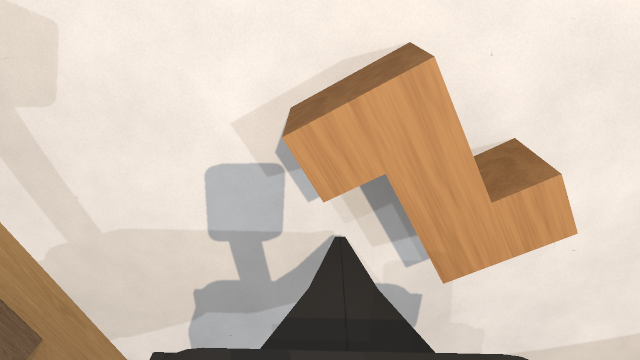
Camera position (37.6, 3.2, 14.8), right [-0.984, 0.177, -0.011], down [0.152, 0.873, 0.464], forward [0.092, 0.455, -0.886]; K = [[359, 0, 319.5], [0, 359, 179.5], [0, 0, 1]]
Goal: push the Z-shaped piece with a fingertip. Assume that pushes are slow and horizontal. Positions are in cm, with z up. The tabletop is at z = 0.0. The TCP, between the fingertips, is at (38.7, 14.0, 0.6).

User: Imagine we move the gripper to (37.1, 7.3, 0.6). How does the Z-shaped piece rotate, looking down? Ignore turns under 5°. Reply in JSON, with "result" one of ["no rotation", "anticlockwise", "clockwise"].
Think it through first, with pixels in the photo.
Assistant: The push goes from (339, 242) to (355, 103).
In the photo, it goes mostly up.
The center of mass is at (427, 167). Projected to the push's height, it's at (420, 156).
The push's line passes left of the center of mass.
Pushing up, left of the center of mass, turns it clockwise.
Answer: {"result": "clockwise"}

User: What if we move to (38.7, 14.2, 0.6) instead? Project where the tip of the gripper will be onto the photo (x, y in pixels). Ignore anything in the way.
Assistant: (340, 244)
